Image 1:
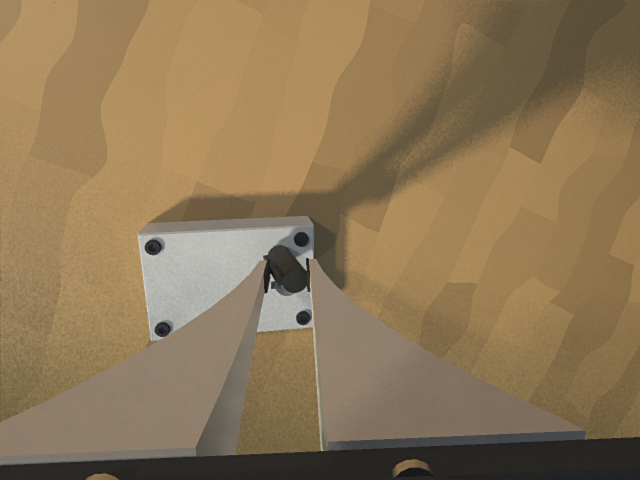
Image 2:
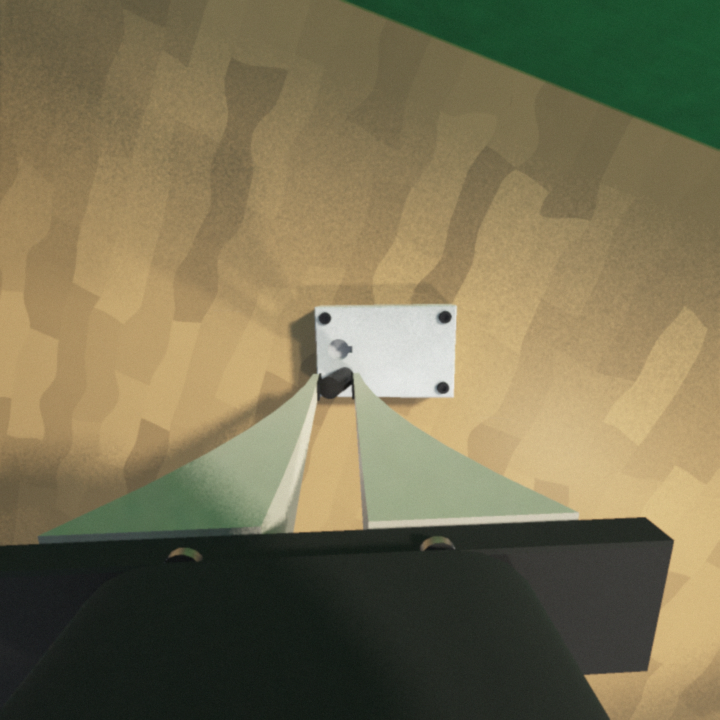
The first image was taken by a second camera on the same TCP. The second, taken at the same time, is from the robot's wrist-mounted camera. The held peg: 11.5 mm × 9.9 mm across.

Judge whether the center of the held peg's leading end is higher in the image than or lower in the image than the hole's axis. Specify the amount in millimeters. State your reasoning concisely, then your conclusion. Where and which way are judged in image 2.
Leading end at [344, 376], hole at [338, 349]
Gap along the axis ≈ 3.2 mm
Pushed straight in, it lands at [345, 375]
Its miss has a component of 25.6 px toward the bottom of the picture
Scale that way ≈ 1.93 px/mm
Offset = 25.6 / 1.93 = 13.3 mm
So: lower, 13.3 mm
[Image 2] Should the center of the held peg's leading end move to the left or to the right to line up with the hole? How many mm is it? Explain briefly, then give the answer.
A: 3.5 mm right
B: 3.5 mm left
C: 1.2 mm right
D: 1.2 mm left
Leading end at [344, 376], hole at [338, 349]
Gap along the axis ≈ 3.2 mm
Pushed straight in, it lands at [345, 375]
Its miss has a component of 6.9 px to the right
Scale that way ≈ 1.96 px/mm
Offset = 6.9 / 1.96 = 3.5 mm
So: B
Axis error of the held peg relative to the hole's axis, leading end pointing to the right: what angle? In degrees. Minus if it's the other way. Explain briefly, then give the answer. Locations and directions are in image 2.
Leading end at [344, 376]
20 mm back along its center line: [332, 385]
If it were straight, that would be at [339, 387]
The difference has a component of 6.6 px to the left
At about 2.21 px/mm, that's 6.6 / 2.21 = 3.0 mm
Its rear end leans asin(3.0 / 20) = 9° that way, so its leading end points to the right
So: 9
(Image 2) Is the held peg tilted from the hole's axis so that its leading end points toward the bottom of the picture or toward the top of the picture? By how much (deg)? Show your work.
Leading end at [344, 376]
20 mm back along its center line: [332, 385]
If it were straight, that would be at [339, 387]
The difference has a component of 1.9 px toward the top of the picture
At about 2.16 px/mm, that's 1.9 / 2.16 = 0.9 mm
Its rear end leans asin(0.9 / 20) = 3° that way, so its leading end points toward the bottom of the picture
So: down, 3°
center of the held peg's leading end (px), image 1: [279, 256]
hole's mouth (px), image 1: [287, 284]
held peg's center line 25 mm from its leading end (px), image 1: [295, 279]
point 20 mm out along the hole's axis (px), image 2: [332, 356]
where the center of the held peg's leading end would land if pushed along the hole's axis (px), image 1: [278, 254]
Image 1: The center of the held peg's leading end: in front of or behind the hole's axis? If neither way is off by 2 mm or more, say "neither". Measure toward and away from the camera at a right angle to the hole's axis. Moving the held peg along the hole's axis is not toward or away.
in front
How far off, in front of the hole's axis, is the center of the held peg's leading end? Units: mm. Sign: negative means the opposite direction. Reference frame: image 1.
13.7
